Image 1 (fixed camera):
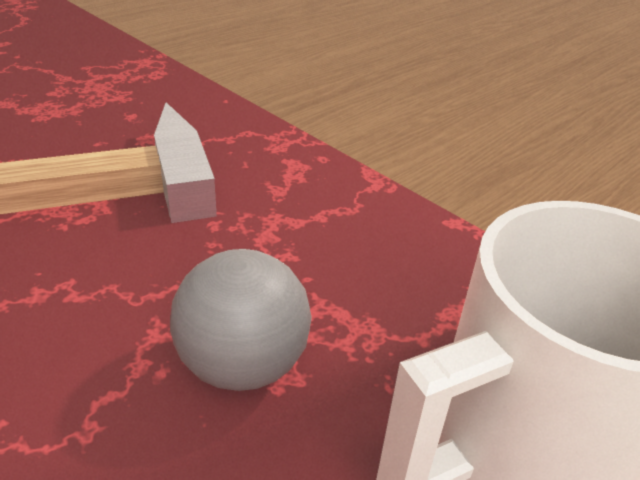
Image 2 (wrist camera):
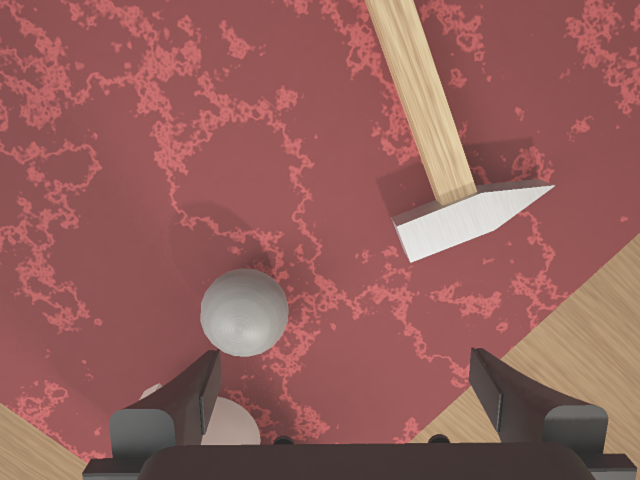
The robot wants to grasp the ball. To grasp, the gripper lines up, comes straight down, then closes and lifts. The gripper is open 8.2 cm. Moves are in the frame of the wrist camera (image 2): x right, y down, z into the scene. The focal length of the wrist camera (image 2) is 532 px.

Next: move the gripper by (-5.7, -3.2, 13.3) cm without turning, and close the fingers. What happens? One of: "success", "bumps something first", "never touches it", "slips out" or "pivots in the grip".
never touches it

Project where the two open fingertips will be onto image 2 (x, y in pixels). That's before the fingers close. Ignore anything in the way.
(164, 255) and (306, 254)

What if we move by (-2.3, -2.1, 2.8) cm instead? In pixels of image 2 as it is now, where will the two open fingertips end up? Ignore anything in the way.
(174, 294) and (389, 293)

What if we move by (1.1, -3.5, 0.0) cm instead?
(253, 260) and (501, 259)
